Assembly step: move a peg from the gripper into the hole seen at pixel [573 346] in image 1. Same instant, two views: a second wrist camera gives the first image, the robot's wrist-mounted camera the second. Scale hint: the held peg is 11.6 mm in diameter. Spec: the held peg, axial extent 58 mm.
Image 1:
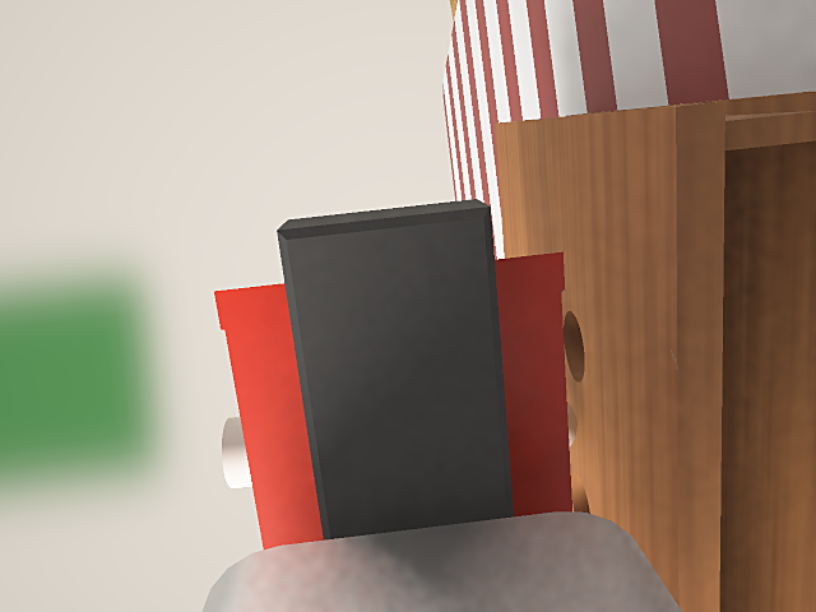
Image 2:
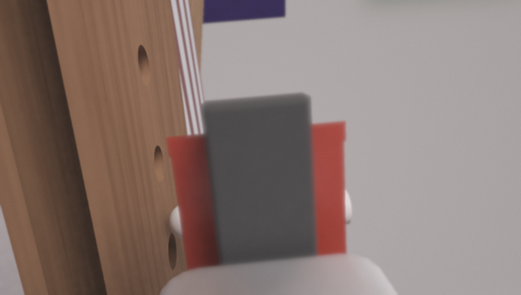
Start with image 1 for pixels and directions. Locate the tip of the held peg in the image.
(575, 421)
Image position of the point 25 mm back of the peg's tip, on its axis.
(426, 434)
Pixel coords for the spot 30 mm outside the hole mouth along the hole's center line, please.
(396, 367)
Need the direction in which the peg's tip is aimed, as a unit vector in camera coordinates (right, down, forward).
[1.00, -0.09, 0.00]
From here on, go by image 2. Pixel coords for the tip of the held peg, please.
(169, 222)
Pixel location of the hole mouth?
(172, 251)
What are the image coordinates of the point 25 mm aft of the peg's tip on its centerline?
(246, 215)
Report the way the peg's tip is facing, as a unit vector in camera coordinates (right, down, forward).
[-0.99, 0.08, -0.06]
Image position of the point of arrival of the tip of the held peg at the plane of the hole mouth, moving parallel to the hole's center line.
(165, 223)
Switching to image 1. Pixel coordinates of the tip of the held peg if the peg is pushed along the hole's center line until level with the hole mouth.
(582, 420)
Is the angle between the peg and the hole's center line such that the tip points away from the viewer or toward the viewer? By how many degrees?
1 deg toward
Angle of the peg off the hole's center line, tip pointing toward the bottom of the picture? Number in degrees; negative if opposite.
+1
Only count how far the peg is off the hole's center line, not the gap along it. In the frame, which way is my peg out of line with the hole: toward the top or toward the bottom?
bottom
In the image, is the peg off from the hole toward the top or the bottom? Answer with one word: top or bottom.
bottom
